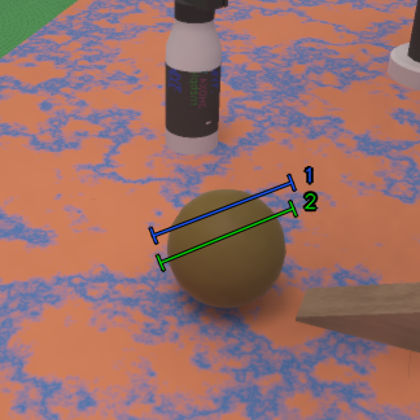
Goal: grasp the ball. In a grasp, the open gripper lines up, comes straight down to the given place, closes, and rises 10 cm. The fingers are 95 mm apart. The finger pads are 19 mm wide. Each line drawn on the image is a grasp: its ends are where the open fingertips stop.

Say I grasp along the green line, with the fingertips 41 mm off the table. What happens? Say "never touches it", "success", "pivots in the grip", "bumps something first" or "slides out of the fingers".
success
